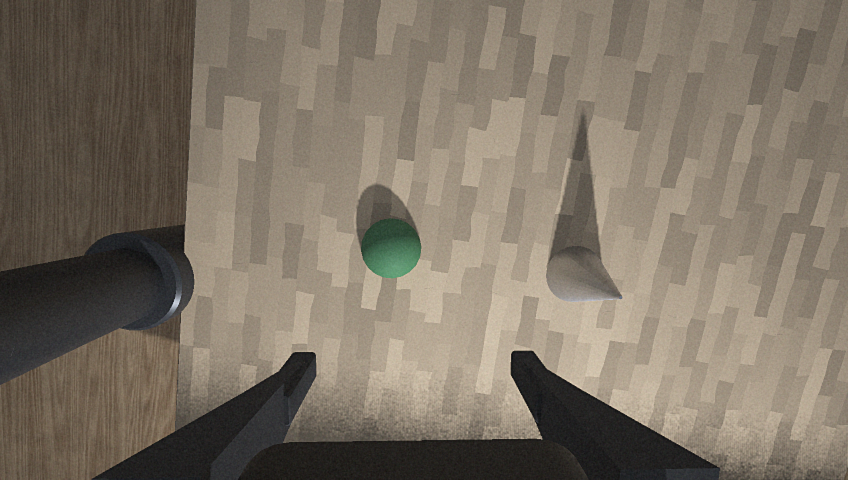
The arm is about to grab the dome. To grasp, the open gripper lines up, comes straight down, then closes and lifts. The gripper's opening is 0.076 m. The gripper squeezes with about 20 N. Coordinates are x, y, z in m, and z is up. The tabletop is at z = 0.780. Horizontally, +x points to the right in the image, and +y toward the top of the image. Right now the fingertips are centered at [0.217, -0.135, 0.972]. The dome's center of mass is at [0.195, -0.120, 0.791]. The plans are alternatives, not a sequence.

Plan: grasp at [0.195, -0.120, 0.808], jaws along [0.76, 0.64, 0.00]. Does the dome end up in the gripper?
No

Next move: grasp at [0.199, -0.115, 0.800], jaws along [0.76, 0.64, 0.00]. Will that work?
No.

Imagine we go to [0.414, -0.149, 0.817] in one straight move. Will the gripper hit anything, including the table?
Yes
